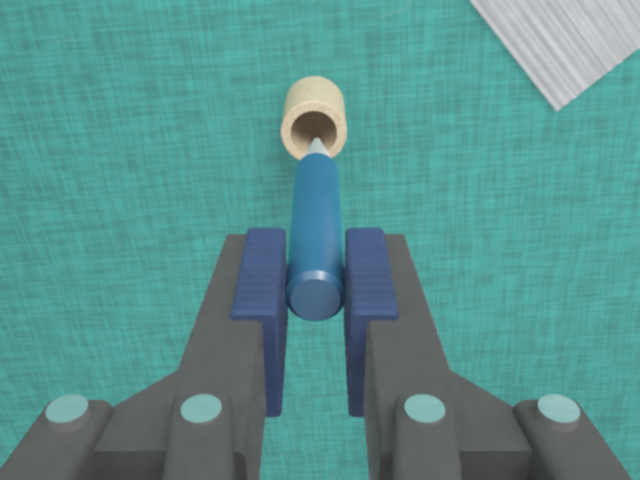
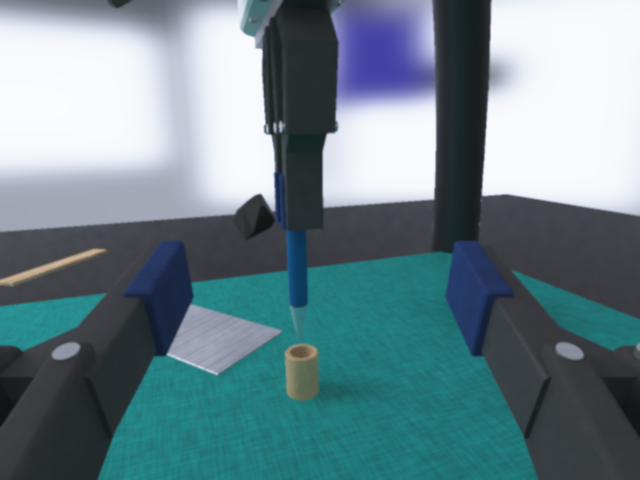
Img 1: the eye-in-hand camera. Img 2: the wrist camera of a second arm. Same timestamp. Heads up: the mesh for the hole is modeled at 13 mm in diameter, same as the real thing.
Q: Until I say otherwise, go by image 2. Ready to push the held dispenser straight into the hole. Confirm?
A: Yes. It's lined up and straight, so guide it straight in.
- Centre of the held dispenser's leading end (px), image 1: (316, 141)
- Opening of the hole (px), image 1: (313, 133)
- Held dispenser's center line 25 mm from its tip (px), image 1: (316, 179)
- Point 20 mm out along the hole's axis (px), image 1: (313, 160)
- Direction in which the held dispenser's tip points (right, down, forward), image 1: [0.00, -0.49, 0.87]
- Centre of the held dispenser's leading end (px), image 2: (299, 338)
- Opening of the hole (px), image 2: (301, 351)
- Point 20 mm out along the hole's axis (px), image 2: (300, 319)
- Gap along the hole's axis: 8 mm
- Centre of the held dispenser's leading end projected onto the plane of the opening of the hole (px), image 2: (300, 351)
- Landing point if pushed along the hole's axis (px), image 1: (317, 131)
